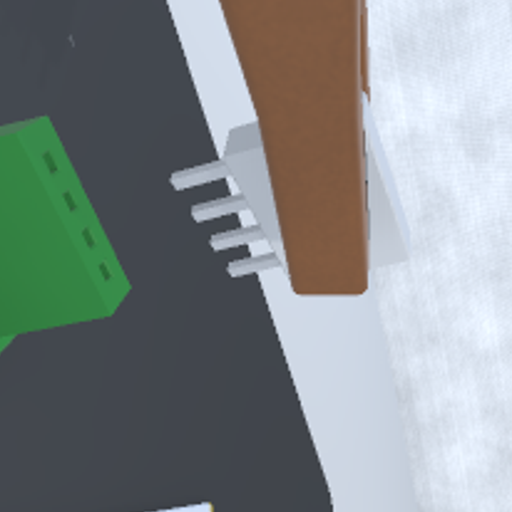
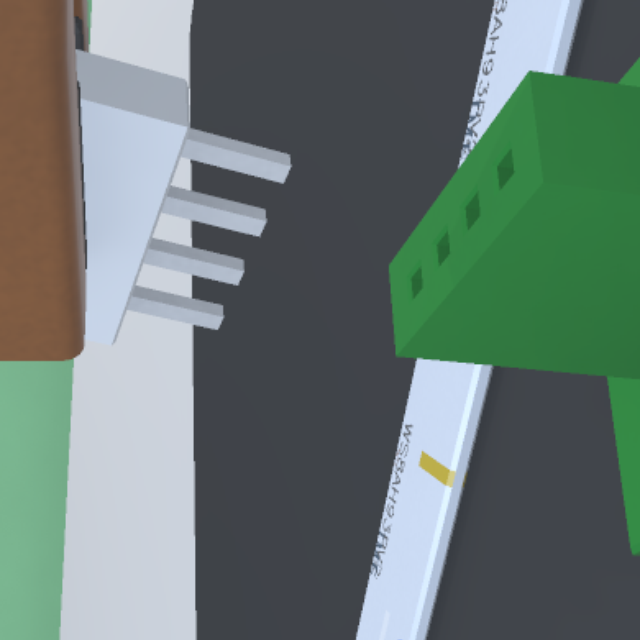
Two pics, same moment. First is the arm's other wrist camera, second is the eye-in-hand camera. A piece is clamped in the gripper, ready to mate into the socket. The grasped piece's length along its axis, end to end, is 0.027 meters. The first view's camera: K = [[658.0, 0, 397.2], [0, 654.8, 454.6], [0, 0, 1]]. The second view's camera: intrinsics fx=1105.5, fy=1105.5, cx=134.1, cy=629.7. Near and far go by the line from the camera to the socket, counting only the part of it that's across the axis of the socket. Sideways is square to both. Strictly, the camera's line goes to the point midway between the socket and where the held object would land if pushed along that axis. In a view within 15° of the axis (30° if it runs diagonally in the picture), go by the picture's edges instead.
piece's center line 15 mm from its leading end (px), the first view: (304, 203)
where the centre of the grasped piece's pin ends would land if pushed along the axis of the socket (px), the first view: (98, 250)
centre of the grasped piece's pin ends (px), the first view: (204, 229)
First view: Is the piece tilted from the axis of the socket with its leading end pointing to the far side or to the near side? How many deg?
6 degrees to the far side
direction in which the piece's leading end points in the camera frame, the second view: [0.96, 0.15, 0.23]
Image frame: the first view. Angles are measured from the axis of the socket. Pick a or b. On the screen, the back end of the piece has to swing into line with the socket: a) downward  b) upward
a
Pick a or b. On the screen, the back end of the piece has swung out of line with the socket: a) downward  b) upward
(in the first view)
b
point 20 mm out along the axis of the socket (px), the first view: (219, 190)
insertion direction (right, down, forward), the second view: [0.98, 0.04, 0.19]
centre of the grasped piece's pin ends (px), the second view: (251, 248)
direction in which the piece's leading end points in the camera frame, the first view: [-0.96, 0.15, 0.23]
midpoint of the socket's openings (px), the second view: (454, 229)
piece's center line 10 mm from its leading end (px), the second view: (135, 220)
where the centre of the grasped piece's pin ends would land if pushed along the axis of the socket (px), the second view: (429, 268)
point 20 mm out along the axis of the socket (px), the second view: (218, 201)
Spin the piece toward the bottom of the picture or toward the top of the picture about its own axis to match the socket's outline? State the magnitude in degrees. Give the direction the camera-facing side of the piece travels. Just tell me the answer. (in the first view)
17 degrees up
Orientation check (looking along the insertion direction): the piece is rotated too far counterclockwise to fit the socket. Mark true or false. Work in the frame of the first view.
True
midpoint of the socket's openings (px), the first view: (80, 219)
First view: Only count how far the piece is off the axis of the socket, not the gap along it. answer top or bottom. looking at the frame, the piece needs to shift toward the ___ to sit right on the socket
top
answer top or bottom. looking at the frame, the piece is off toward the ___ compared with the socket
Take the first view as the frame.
bottom
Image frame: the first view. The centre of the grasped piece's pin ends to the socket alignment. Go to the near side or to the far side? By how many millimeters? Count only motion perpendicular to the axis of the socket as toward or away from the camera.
1.7 mm to the near side
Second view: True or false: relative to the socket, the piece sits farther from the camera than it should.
True
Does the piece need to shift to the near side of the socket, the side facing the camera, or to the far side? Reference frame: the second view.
near
